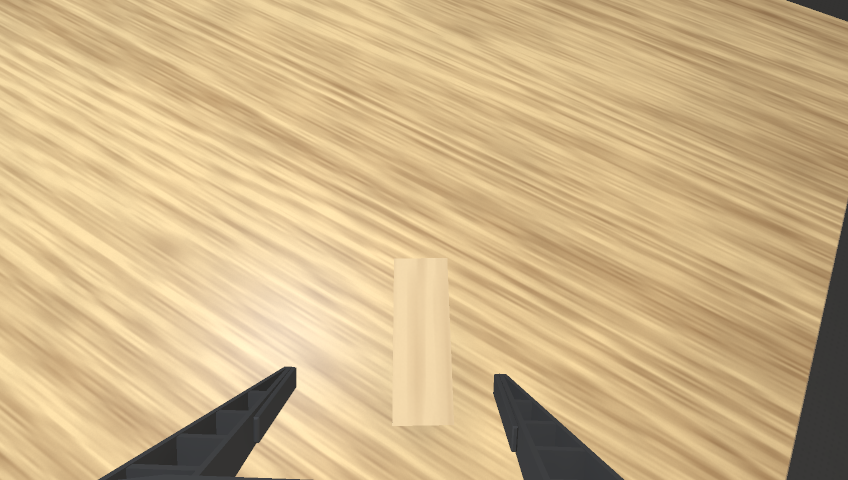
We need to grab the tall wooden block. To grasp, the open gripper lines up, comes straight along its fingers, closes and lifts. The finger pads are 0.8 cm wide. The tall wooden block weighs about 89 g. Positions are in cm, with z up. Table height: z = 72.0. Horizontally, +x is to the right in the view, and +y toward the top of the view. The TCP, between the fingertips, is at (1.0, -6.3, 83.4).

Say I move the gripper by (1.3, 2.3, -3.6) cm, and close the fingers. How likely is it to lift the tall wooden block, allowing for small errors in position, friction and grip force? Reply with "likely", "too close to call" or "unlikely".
likely
